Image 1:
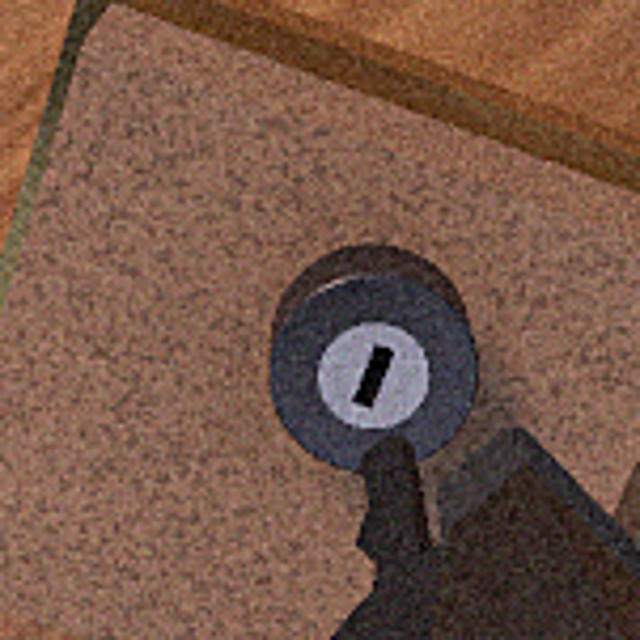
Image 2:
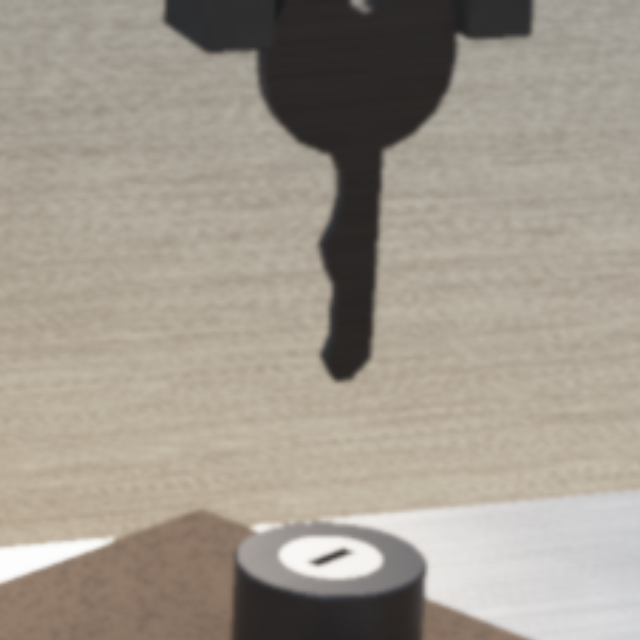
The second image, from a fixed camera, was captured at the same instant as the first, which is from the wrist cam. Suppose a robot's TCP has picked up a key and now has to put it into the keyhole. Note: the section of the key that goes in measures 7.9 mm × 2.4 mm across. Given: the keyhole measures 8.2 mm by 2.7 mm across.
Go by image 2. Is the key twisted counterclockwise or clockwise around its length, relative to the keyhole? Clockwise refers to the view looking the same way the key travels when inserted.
Clockwise

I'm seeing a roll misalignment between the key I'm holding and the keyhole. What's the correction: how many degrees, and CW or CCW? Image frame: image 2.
26° CCW

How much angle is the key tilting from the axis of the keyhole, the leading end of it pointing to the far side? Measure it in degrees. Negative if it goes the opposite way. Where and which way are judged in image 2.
3

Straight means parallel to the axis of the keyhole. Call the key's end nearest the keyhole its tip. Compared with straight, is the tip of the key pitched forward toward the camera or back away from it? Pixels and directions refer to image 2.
The tip is pitched back away from the camera.

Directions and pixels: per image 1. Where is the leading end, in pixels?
(380, 452)

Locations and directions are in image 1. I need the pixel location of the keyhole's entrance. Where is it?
(373, 376)

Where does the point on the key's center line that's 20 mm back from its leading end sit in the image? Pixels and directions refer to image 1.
(390, 534)

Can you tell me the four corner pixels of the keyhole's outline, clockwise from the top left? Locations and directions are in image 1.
(375, 343), (395, 350), (372, 409), (352, 402)

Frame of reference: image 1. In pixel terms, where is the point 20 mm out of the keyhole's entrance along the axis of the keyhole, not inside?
(378, 433)

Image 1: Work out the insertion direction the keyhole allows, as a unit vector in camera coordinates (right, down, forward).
[0.03, -0.43, 0.90]

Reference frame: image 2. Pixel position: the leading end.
(340, 378)

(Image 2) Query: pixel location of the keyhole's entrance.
(330, 557)

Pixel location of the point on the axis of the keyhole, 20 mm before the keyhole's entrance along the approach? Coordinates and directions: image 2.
(338, 420)

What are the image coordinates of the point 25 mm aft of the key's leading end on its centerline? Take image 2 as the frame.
(349, 201)

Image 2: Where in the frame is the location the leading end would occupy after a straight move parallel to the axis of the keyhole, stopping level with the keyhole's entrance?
(330, 557)

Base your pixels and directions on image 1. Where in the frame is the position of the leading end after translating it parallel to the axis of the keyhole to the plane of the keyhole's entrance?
(373, 376)

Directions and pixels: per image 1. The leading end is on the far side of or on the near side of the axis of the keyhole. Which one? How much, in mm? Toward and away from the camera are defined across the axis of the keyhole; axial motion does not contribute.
0.0 mm
